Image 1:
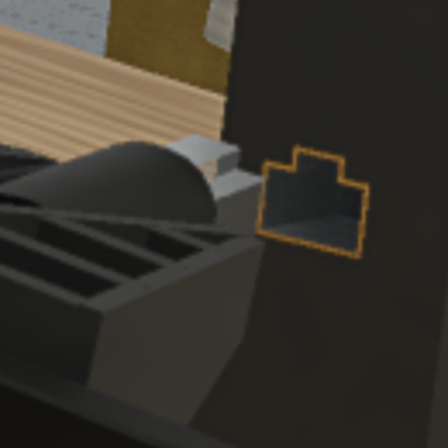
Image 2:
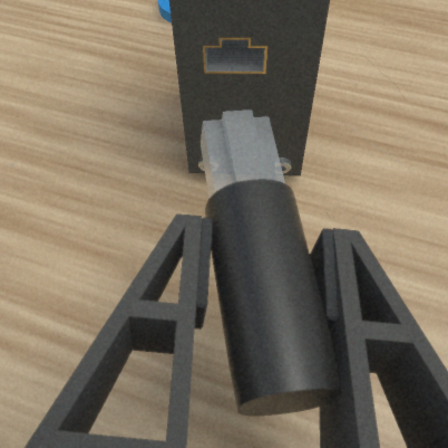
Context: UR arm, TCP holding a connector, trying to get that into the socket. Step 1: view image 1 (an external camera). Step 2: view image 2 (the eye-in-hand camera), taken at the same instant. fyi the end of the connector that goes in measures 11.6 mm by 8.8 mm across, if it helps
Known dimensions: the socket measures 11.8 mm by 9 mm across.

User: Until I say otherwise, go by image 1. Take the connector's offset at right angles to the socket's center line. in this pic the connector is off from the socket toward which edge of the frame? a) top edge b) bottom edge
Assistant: a
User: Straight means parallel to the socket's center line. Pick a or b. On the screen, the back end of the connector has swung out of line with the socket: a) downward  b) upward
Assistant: a
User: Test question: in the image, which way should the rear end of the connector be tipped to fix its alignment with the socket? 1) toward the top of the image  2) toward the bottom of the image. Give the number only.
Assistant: 1
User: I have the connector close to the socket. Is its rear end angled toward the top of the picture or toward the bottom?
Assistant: Bottom
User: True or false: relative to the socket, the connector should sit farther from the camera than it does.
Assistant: True
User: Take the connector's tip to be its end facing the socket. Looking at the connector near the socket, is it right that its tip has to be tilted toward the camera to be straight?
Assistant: Yes
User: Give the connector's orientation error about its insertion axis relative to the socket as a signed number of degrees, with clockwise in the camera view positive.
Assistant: 7°
